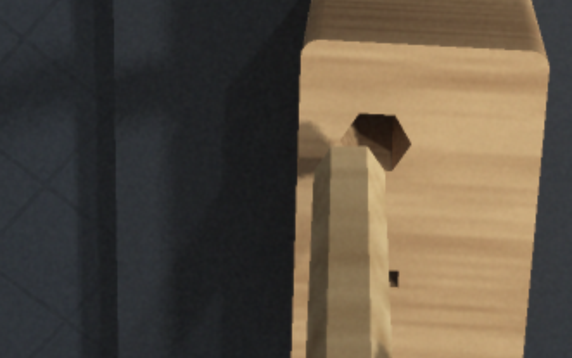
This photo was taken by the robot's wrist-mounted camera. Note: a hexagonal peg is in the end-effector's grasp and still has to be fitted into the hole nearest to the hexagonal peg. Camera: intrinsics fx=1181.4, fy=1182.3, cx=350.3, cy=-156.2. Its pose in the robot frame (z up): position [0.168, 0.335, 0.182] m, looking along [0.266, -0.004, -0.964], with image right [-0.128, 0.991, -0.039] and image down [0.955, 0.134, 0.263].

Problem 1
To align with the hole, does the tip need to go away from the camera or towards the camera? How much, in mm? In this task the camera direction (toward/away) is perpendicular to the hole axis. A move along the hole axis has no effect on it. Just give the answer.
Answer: Away, 0.1 mm

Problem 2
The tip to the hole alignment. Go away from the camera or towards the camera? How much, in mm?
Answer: Away, 0.1 mm

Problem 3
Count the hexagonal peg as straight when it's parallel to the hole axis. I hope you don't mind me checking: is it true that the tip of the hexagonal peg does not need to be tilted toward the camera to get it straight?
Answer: Yes

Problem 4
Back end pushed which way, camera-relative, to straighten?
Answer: Toward the camera.

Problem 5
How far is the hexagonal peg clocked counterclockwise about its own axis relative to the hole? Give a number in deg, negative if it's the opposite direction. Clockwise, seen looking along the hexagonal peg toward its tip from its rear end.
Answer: 2

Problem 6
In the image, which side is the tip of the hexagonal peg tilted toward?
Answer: Left

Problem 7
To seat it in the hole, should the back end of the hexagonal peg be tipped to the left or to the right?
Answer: left

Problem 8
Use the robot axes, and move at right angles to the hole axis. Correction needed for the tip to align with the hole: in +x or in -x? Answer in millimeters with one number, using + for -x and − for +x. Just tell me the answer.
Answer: 0.2

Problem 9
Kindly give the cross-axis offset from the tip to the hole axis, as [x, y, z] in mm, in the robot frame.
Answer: [-0.2, 3.4, 0.0]

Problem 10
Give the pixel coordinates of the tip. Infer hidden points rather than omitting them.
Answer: (349, 169)

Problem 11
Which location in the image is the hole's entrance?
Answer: (375, 142)

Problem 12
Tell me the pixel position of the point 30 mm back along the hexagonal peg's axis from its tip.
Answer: (348, 349)

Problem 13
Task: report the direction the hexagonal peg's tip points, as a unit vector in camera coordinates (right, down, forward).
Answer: [0.00, -0.41, 0.91]

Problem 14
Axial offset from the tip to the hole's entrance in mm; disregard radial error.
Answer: 7.5 mm

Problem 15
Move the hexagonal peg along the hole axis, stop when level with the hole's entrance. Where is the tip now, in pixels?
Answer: (351, 140)

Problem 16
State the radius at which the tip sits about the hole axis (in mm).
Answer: 3.4 mm
